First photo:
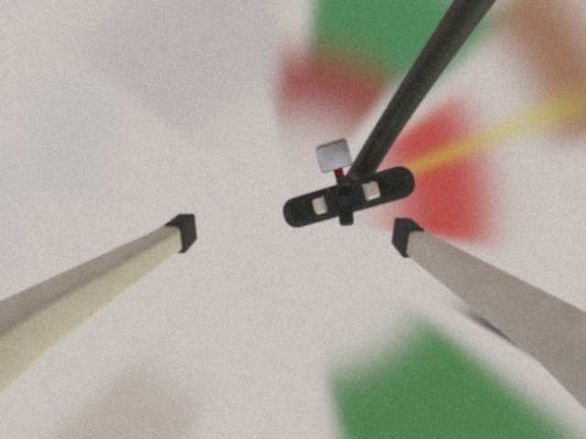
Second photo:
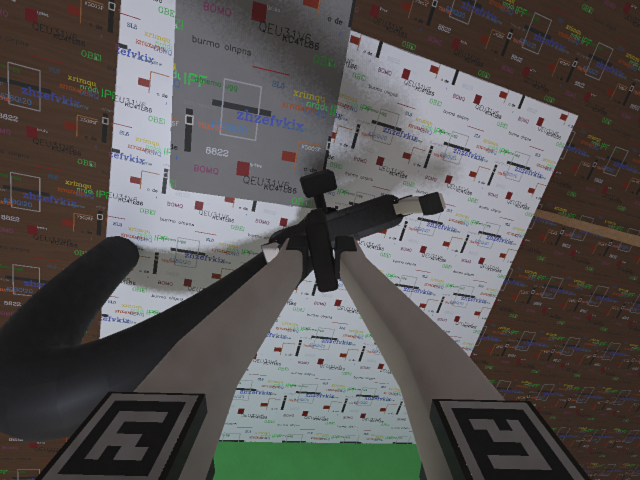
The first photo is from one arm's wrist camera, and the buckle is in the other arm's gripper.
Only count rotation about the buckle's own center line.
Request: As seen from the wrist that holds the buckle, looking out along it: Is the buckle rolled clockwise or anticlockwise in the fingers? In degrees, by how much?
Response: Anticlockwise, 12°

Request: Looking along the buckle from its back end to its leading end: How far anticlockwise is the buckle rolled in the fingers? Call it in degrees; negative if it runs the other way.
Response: +12

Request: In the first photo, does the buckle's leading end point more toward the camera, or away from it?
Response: Toward

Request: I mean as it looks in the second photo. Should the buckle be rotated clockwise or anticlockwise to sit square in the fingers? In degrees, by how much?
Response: Clockwise, 12°

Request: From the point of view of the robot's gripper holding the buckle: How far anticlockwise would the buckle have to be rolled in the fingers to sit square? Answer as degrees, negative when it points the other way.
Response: -12
